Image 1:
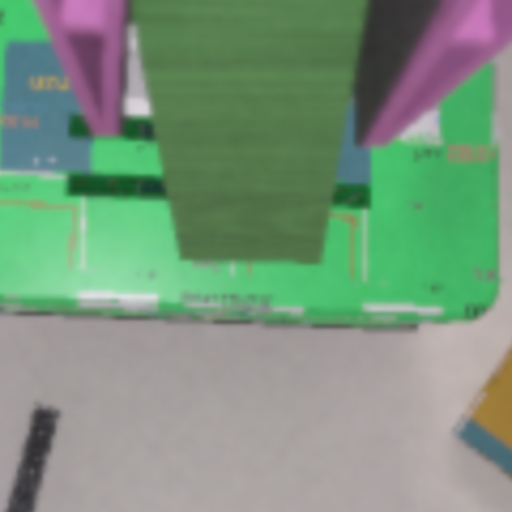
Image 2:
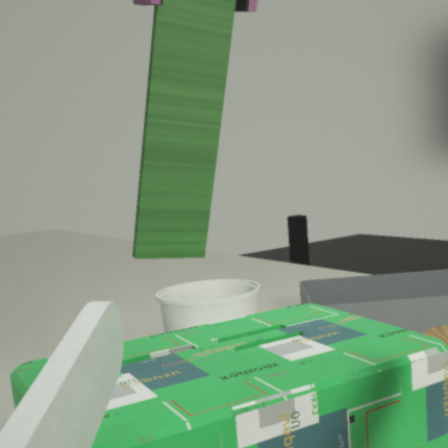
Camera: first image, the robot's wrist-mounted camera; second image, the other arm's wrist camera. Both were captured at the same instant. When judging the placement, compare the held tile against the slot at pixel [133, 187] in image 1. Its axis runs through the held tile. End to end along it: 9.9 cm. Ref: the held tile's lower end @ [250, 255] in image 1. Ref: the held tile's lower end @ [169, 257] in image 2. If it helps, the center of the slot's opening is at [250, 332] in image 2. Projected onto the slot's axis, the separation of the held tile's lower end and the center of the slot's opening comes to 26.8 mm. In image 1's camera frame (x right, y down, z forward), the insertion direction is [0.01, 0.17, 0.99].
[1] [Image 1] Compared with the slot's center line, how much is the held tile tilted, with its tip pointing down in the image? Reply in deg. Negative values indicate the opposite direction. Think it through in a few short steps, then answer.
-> Tip at [250, 255]
50 mm back along its center line: [248, 151]
If it were straight, that would be at [293, 229]
The difference has a component of 80.1 px up in the image
At about 7.36 px/mm, that's 80.1 / 7.36 = 10.9 mm
Its top leans asin(10.9 / 50) = 13° that way, so its tip points down in the image
=> +13
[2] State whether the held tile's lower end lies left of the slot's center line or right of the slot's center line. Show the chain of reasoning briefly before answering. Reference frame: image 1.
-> Tip at [250, 255], slot at [133, 187]
Gap along the axis ≈ 26.8 mm
Pushed straight in, it lands at [234, 265]
Its miss has a component of 99.7 px right
Scale that way ≈ 5.11 px/mm
Offset = 99.7 / 5.11 = 19.5 mm
=> Right
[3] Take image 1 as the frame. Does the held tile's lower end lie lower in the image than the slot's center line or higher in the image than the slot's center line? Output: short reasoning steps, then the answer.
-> Tip at [250, 255], slot at [133, 187]
Gap along the axis ≈ 26.8 mm
Pushed straight in, it lands at [234, 265]
Its miss has a component of 78.4 px down in the image
Scale that way ≈ 5.1 px/mm
Offset = 78.4 / 5.1 = 15.4 mm
=> Lower
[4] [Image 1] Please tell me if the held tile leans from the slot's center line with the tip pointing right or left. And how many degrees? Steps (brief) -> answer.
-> Tip at [250, 255]
50 mm back along its center line: [248, 151]
If it were straight, that would be at [293, 229]
The difference has a component of 41.6 px left
At about 7.42 px/mm, that's 41.6 / 7.42 = 5.6 mm
Its top leans asin(5.6 / 50) = 6° that way, so its tip points right
=> 6° right
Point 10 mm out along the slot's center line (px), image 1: [134, 180]
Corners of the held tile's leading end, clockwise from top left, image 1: [180, 247], [321, 249], [321, 264], [180, 261]
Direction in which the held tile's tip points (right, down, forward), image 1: [0.13, 0.38, 0.92]
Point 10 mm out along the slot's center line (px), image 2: [248, 303]
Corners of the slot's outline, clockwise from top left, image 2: [211, 339], [280, 323], [288, 326], [218, 342]
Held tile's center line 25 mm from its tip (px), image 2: [177, 182]
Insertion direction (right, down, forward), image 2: [0.06, 0.98, 0.16]
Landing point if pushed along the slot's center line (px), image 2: [177, 336]
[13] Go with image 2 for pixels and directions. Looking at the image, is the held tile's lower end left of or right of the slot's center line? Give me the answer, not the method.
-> Left
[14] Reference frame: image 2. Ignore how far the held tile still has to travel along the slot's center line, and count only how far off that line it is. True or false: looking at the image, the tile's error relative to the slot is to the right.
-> False
